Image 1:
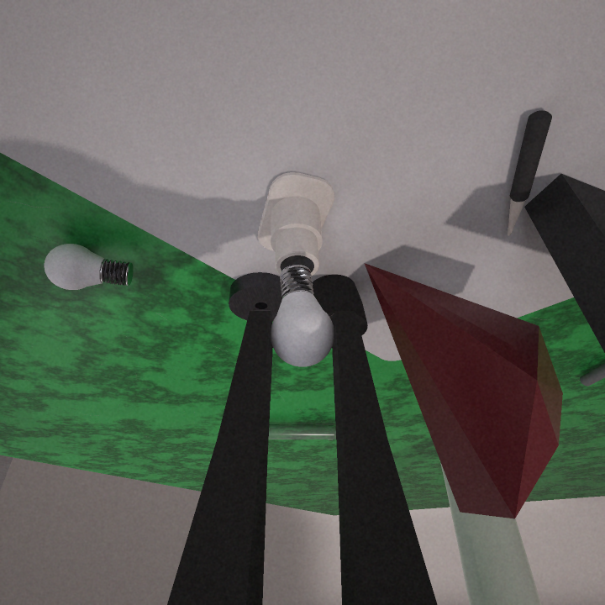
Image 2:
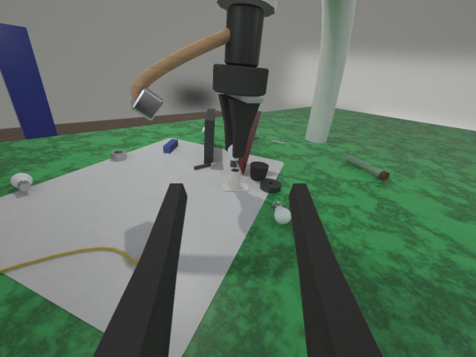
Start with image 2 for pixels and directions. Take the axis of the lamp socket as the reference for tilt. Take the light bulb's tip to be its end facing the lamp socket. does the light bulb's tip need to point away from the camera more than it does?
yes
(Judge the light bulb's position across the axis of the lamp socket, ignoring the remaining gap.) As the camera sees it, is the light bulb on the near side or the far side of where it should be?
the near side
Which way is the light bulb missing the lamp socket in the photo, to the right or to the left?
It's missing it to the left.
